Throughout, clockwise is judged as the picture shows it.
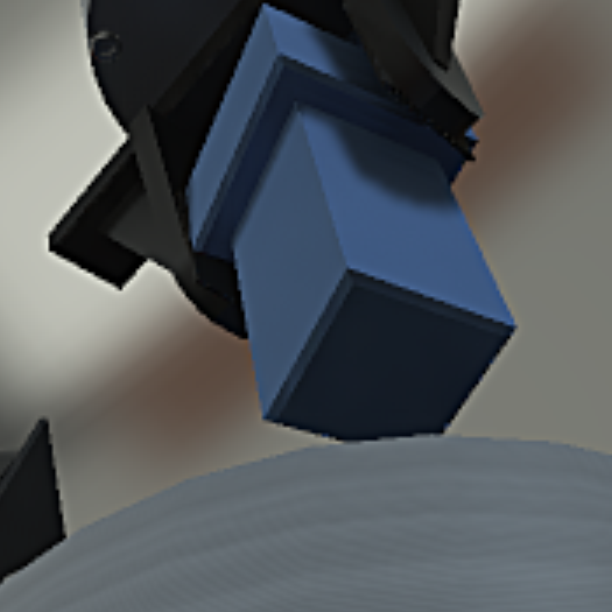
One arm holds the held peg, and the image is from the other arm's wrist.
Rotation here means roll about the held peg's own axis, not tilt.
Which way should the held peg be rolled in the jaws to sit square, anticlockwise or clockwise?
clockwise
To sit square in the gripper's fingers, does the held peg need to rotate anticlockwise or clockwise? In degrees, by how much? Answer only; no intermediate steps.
17.0° clockwise
